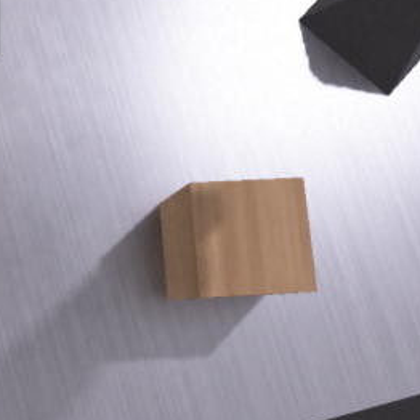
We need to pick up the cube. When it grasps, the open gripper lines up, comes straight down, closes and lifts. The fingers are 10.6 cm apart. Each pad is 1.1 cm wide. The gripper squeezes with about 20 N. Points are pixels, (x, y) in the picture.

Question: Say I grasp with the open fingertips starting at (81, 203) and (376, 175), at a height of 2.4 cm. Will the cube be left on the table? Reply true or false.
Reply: false
